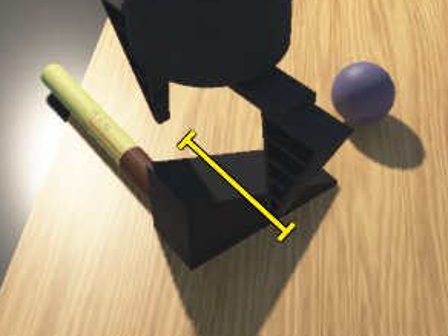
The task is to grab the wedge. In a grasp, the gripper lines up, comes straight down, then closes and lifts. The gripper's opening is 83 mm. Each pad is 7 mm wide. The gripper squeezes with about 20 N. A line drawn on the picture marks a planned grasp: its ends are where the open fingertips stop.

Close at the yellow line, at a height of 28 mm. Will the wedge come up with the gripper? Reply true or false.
true
